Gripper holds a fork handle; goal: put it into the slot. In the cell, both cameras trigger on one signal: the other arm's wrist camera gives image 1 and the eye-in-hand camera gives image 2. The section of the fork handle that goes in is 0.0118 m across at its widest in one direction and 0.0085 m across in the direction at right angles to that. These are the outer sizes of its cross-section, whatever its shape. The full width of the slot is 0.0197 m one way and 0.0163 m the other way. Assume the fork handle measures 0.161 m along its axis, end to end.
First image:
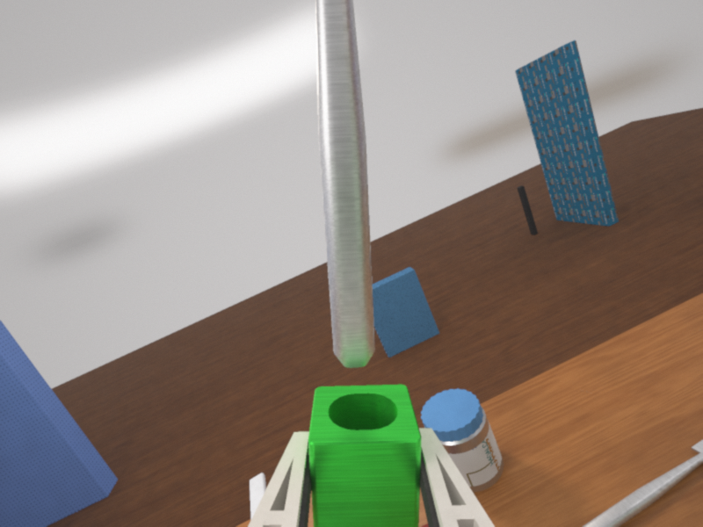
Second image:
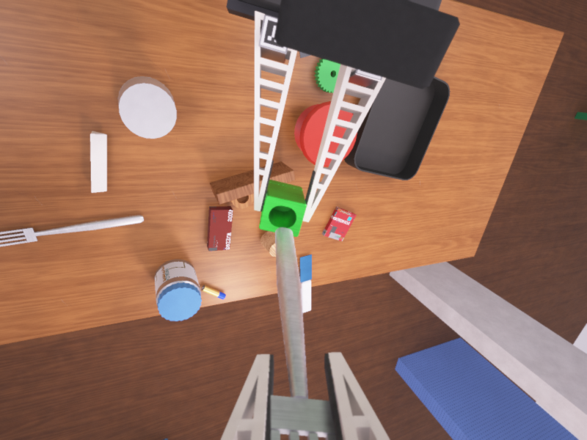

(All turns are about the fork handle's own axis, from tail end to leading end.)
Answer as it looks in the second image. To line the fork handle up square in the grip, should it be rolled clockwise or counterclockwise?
counterclockwise

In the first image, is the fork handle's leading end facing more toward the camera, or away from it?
away

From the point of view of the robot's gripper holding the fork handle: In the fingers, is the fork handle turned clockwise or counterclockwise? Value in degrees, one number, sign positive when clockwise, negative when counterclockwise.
13
